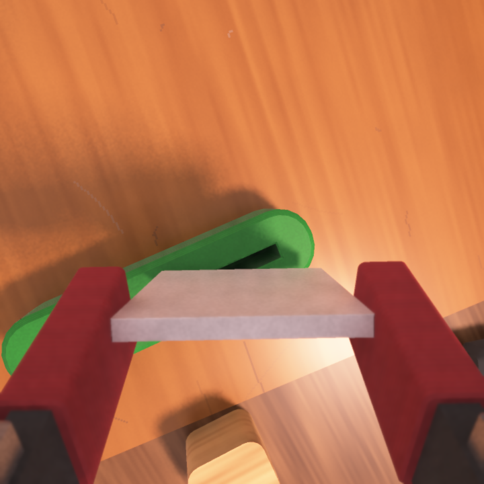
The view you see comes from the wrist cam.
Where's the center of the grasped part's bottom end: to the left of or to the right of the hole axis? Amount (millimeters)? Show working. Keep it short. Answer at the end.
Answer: Leading end at [241, 276], hole at [208, 282]
Gap along the axis ≈ 4.4 mm
Pushed straight in, it lands at [239, 273]
Its miss has a component of 30.4 px to the right
Scale that way ≈ 3.07 px/mm
Offset = 30.4 / 3.07 = 9.9 mm
Answer: Right, 9.9 mm

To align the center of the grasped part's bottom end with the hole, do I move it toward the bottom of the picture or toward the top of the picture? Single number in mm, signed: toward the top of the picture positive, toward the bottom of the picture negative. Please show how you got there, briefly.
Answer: Leading end at [241, 276], hole at [208, 282]
Gap along the axis ≈ 4.4 mm
Pushed straight in, it lands at [239, 273]
Its miss has a component of 7.3 px toward the top of the picture
Scale that way ≈ 3.05 px/mm
Offset = 7.3 / 3.05 = 2.4 mm
Answer: -2.4

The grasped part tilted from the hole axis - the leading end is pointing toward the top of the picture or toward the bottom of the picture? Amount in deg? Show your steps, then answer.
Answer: Leading end at [241, 276]
50 mm back along its center line: [242, 328]
If it were straight, that would be at [286, 322]
The difference has a component of 5.2 px toward the bottom of the picture
At about 5.16 px/mm, that's 5.2 / 5.16 = 1.0 mm
Its rear end leans asin(1.0 / 50) = 1° that way, so its leading end points toward the top of the picture
Answer: Up, 1°

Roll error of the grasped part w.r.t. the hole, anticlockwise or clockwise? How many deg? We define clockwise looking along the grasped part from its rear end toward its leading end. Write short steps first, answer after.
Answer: Across its leading end, its midline runs from [162, 277] to [320, 274]
Matched to the hole, that would run from [169, 306] to [315, 245]
So it's rolled about 22° clockwise
Answer: Clockwise, 22°

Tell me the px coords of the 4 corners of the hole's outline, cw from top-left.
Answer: [131, 308], [275, 243], [281, 257], [138, 322]

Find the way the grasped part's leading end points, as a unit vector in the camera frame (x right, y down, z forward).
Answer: [0.00, -0.11, 0.99]
